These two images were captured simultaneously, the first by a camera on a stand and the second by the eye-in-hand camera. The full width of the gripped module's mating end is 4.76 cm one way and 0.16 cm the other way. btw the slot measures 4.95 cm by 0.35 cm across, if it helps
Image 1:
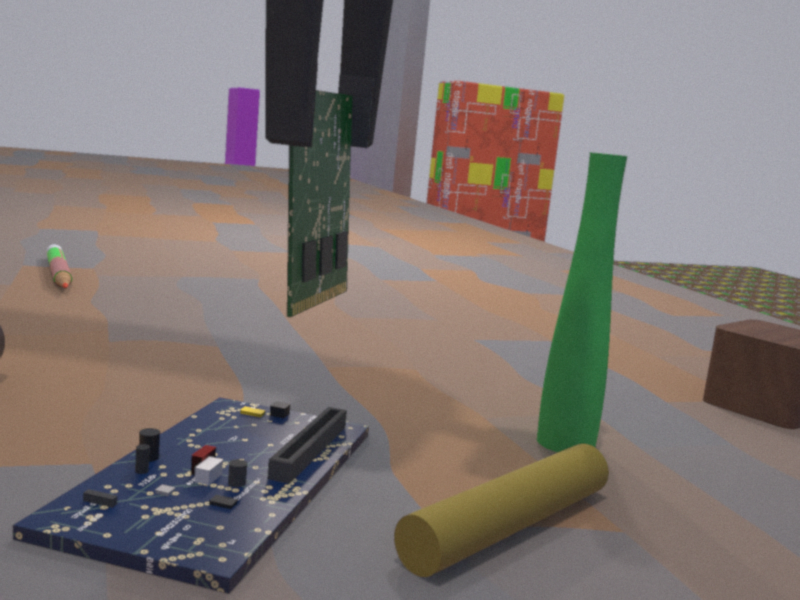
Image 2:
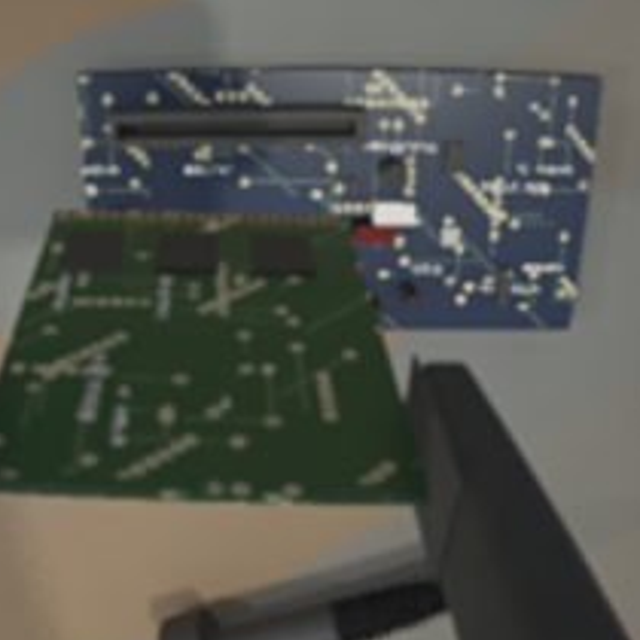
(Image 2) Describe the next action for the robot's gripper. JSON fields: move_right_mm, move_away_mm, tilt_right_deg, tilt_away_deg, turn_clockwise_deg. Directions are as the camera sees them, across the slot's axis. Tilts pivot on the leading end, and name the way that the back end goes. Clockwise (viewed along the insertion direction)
{"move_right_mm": 7.3, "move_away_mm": -3.3, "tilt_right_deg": 0, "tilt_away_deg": -3, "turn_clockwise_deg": -3}
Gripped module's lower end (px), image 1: (319,303)
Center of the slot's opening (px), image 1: (311,431)
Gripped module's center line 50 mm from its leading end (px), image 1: (322,152)
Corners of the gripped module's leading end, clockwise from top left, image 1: (287,316), (342,291), (346,291), (291,317)
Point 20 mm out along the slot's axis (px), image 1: (315,375)
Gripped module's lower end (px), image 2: (200,216)
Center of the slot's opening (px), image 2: (237,129)
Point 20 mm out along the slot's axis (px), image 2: (240,156)
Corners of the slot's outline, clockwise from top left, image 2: (116,123), (357,120), (356,136), (117,139)
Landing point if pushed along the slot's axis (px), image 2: (202,145)
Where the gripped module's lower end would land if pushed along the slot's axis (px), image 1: (309,423)
